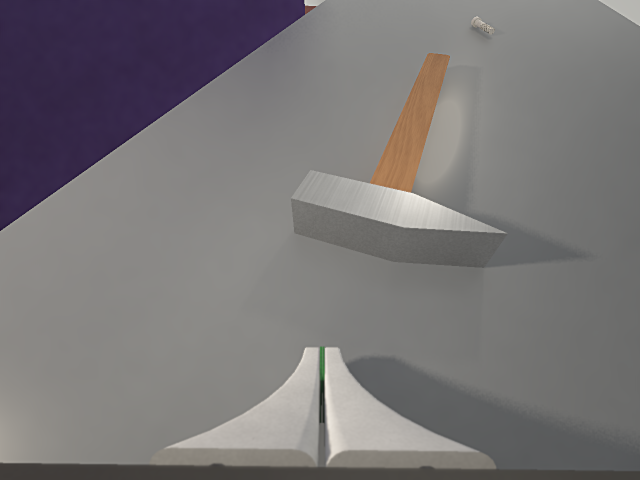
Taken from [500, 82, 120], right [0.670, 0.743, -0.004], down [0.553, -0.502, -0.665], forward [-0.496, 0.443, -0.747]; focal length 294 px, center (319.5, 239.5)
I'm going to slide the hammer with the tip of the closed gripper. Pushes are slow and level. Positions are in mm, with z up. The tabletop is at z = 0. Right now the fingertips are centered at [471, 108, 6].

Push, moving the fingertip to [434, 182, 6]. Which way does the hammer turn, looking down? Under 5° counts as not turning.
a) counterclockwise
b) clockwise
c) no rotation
c

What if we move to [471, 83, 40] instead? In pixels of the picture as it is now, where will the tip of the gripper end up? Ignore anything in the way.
[249, 386]

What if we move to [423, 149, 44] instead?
[316, 180]
